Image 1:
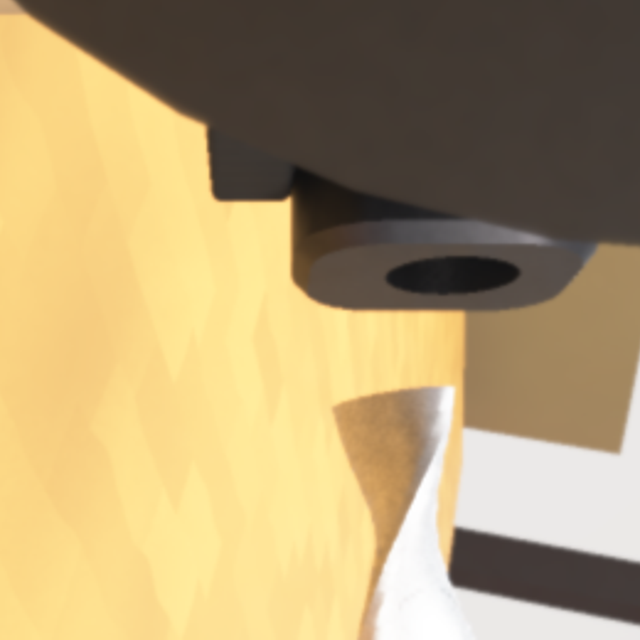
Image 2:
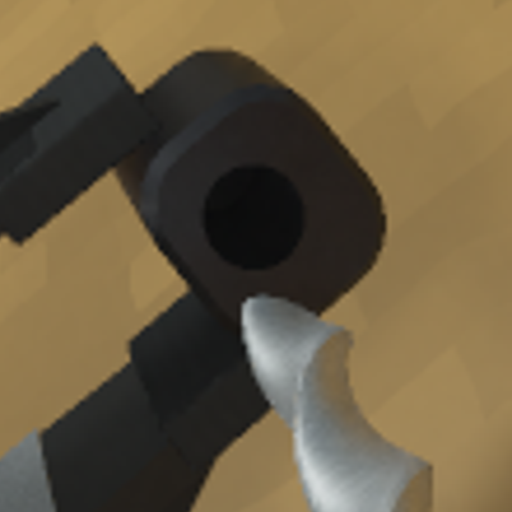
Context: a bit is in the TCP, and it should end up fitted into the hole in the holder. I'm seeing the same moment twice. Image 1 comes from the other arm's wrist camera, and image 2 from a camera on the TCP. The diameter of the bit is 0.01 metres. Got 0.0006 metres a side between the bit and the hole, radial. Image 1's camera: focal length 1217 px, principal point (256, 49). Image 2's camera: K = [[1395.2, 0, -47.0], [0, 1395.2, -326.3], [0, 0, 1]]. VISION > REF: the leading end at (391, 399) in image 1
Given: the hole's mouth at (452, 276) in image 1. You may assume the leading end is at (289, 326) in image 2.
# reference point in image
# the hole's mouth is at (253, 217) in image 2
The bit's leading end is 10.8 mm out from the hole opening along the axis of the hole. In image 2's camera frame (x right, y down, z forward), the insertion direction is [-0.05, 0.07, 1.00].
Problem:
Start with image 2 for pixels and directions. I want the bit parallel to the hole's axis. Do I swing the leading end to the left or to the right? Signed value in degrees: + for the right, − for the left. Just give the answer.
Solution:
-5
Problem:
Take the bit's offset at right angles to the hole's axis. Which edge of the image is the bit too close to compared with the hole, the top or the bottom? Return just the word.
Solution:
bottom
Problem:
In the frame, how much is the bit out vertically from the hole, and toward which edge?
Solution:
7.3 mm, toward the bottom edge
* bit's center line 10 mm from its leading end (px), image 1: (406, 538)
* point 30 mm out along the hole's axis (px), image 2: (346, 326)
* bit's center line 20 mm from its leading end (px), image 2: (336, 420)
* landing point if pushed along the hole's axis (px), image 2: (259, 286)
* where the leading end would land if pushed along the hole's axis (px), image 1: (384, 261)
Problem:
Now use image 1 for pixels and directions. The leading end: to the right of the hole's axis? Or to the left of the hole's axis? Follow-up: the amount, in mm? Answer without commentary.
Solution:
5.4 mm left
